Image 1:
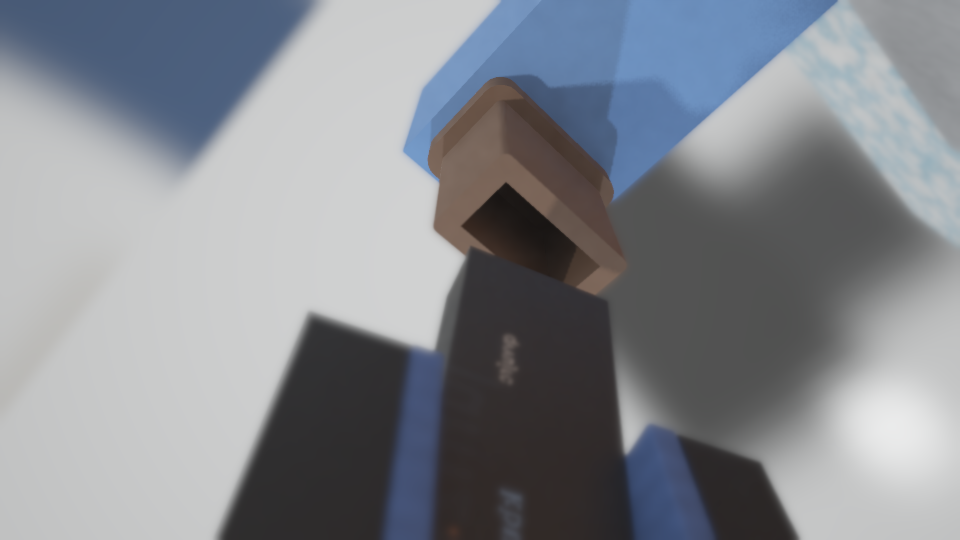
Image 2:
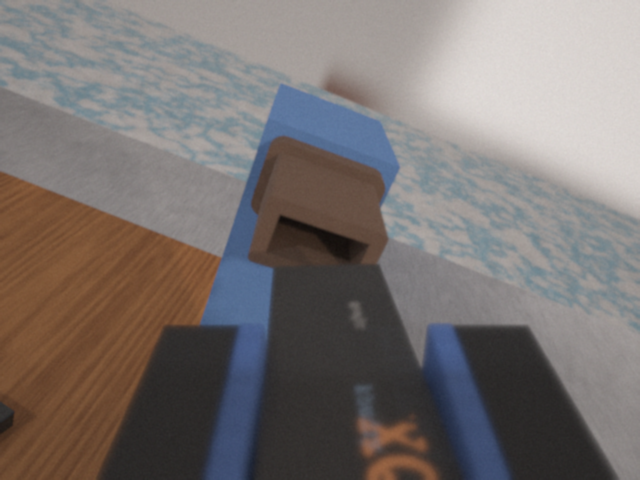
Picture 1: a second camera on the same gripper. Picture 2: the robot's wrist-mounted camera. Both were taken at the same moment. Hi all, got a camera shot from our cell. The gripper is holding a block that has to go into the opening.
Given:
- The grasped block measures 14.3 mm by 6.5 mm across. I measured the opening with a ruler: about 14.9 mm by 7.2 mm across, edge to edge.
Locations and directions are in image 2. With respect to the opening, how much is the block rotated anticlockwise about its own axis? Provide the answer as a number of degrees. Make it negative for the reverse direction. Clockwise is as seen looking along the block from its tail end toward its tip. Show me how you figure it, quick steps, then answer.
Across its tip, its midline runs from (274, 286) to (377, 284)
Matched to the opening, that would run from (276, 270) to (373, 300)
So it's rolled about 21° anticlockwise
Answer: 21
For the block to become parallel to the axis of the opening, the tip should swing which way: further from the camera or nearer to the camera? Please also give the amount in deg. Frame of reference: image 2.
6° nearer
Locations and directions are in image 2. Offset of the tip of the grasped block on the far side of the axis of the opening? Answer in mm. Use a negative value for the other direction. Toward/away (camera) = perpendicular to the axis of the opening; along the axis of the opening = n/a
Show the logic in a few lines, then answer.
Image 2: tip at (326, 285), opening at (317, 248)
Image 1: tip at (526, 296), opening at (531, 246)
Let g be the gap along the axis, d the offset away from image 2's camera, and s the offset to the right in image 2
s ≈ 1.2 mm
In image 2 it looks 5.1 mm out along the axis: 0.49 g + 0.87 d - 0.01 s = 5.1
In image 1 it looks 4.7 mm out along the axis: 0.46 g - 0.76 d - 0.46 s = 4.7
Solving: g = 10.9 mm, d = -0.3 mm
Answer: -0.3
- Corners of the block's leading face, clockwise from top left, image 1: (470, 243), (608, 298), (577, 344), (446, 294)
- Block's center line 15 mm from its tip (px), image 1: (519, 408)
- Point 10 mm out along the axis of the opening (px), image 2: (317, 283)
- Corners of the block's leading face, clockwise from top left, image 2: (273, 265), (378, 262), (376, 304), (275, 307)
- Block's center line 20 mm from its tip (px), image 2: (339, 376)
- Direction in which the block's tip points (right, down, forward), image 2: [-0.05, -0.37, 0.93]
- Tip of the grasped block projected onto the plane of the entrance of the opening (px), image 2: (325, 246)
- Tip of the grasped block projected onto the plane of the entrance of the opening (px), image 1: (520, 244)
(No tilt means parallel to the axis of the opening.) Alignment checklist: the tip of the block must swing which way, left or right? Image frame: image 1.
left
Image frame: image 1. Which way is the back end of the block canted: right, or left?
It's canted left.
